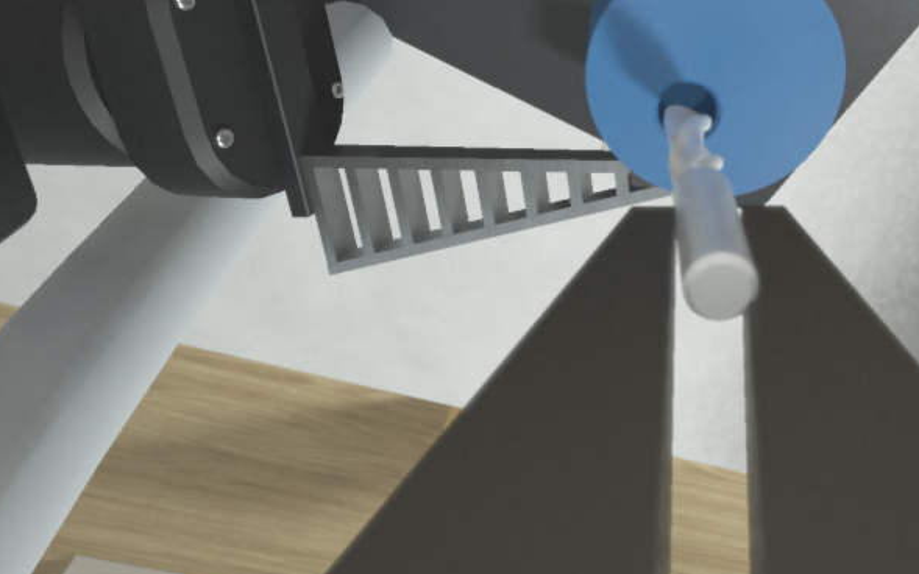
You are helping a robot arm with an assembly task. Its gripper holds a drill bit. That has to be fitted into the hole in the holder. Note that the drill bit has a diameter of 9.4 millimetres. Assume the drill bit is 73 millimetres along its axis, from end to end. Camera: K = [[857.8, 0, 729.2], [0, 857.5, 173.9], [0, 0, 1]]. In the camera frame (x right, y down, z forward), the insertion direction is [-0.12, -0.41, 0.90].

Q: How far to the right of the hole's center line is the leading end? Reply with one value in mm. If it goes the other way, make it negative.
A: -0.4
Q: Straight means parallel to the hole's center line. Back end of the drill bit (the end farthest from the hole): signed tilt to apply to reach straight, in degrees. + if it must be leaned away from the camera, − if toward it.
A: 4°
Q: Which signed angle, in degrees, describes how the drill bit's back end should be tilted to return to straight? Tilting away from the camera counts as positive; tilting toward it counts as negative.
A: +4°
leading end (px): (686, 118)
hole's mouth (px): (687, 112)
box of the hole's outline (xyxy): [657, 84, 717, 140]
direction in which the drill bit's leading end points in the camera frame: [-0.10, -0.35, 0.93]
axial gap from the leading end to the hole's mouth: 3.8 mm
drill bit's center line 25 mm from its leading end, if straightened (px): (697, 169)
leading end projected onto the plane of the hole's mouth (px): (685, 112)
